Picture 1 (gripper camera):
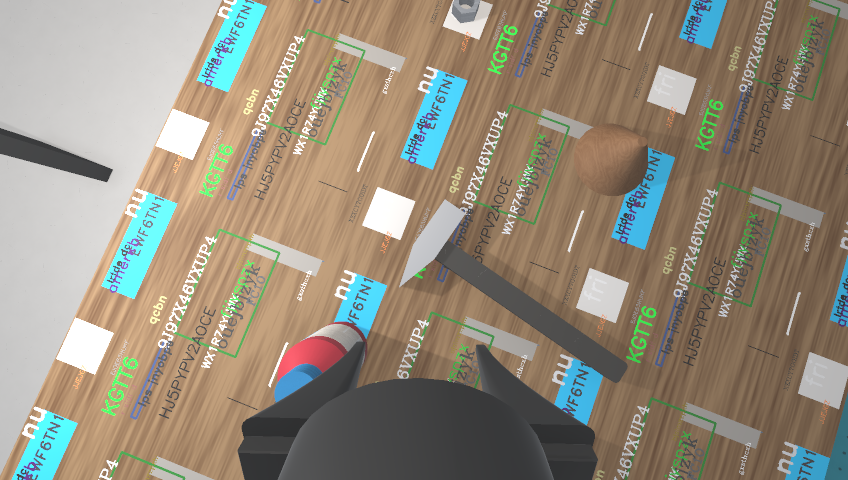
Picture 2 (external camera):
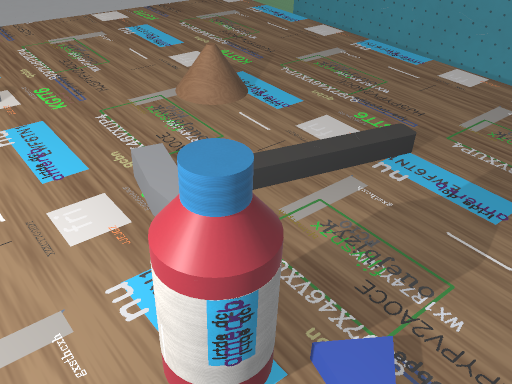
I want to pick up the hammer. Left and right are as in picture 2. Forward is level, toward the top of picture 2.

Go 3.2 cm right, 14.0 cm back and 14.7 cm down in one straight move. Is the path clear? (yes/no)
no
